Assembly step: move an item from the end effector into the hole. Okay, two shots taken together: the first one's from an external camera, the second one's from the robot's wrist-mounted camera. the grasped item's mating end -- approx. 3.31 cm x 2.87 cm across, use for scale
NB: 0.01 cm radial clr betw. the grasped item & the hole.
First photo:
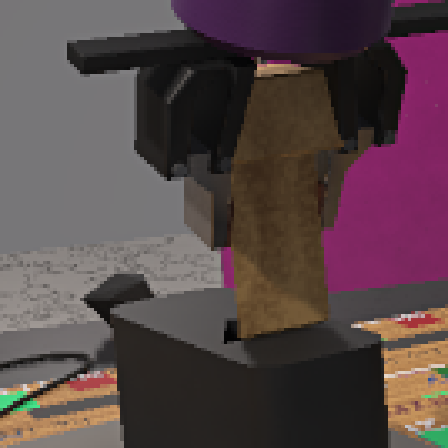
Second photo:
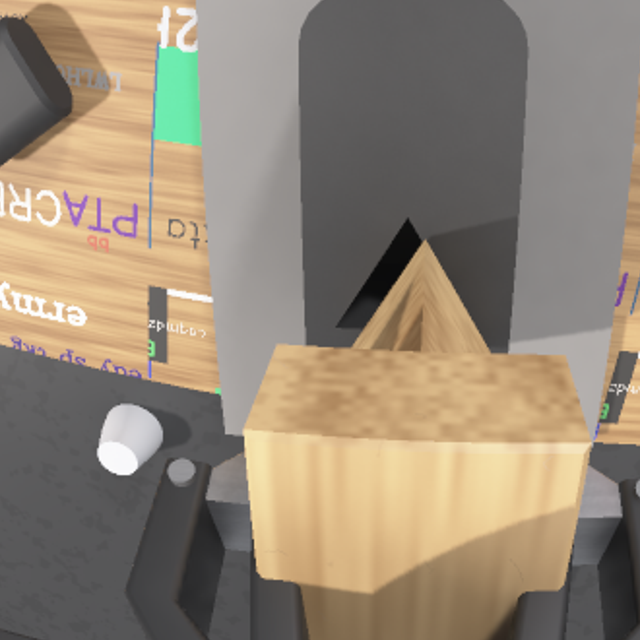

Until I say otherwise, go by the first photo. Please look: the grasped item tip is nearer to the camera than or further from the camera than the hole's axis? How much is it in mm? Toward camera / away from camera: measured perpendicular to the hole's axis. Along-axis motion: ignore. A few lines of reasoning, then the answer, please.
The first photo: tip at x=271, y=327, hole at x=254, y=329
The second photo: tip at x=422, y=313, hole at x=406, y=294
Let g be the gap along the axis, d the offset away from the first photo's camera, and s the offset to the right in the first photo
s ≈ 5.5 mm
In the first photo it looks 0.1 mm out along the axis: 0.97 g + 0.24 d = 0.1
In the second photo it looks 4.0 mm out along the axis: 0.45 g - 0.81 d + 0.38 s = 4.0
Solving: g = 0.6 mm, d = -2.0 mm
So: nearer, 2.0 mm
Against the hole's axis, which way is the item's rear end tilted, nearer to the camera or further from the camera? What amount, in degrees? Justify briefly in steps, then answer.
If it were straight, the item would be seen about 76° from end-on
It's seen about 78° from end-on
Its rear end leans 78 - 76 = 2° further from the camera, so its tip points nearer to the camera
So: further, 2 deg
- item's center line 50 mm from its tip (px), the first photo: x=257, y=175
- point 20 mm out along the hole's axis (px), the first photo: x=249, y=269
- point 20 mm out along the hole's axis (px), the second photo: x=402, y=337
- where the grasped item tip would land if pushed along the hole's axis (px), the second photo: x=422, y=312
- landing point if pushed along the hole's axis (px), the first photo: x=271, y=329
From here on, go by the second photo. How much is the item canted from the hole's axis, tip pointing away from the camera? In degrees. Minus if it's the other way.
1
